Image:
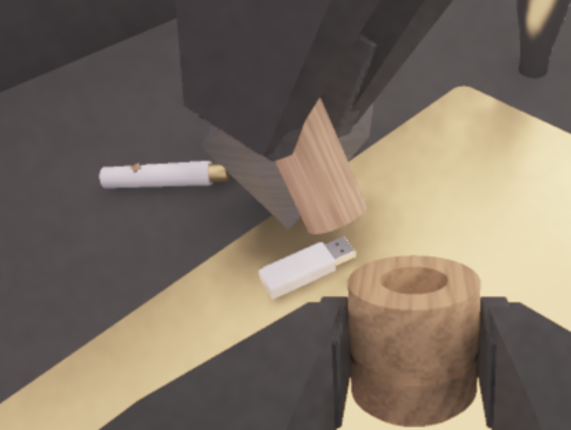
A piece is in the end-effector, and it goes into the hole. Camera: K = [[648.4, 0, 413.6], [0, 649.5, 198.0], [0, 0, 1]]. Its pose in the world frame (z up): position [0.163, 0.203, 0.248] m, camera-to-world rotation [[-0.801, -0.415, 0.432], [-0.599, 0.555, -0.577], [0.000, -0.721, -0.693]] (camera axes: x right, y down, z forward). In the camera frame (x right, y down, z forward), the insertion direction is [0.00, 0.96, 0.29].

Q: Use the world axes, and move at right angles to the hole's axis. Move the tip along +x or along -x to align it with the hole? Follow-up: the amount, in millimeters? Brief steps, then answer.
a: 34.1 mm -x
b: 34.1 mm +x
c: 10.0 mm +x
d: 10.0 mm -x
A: Move right ≈ 13.6 mm, along [-0.77, -0.64, -0.03]
Move to the far side ≈ 0.8 mm, along [0.58, -0.67, -0.46]
x: 13.6 × -0.77 + 0.8 × 0.58 = -10.0 mm
So: d

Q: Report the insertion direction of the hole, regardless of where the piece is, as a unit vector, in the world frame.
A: [-0.27, 0.37, -0.89]

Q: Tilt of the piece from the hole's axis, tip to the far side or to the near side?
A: far side

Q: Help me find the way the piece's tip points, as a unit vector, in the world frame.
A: [-0.51, 0.09, -0.86]

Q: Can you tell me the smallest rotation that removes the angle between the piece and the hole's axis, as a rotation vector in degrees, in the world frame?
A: [14, -13, -10]

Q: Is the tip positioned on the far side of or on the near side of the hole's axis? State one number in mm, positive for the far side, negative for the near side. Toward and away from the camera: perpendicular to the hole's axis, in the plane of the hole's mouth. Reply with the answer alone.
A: -0.8

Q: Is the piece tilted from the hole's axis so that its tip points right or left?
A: right

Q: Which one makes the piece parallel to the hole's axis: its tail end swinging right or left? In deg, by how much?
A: 21° right

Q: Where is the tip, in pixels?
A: (337, 217)

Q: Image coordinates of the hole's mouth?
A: (414, 279)

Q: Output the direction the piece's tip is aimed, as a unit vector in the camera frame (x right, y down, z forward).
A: [0.36, 0.88, 0.32]

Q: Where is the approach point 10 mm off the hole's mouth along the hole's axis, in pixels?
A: (414, 228)

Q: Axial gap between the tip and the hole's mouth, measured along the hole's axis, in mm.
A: 12.6 mm

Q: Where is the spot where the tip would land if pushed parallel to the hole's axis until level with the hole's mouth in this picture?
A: (339, 283)

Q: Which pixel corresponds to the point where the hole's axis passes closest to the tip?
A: (414, 214)

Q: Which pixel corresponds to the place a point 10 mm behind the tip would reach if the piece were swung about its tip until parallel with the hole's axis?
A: (335, 162)
